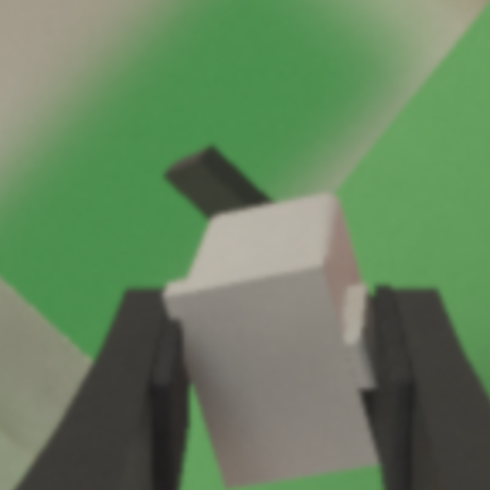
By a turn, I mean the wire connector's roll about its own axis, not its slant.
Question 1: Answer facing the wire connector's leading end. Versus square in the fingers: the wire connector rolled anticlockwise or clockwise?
Clockwise
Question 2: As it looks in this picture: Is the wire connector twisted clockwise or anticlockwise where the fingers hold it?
Anticlockwise
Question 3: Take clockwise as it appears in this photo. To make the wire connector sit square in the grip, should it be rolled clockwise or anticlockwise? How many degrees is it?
Clockwise, 15°
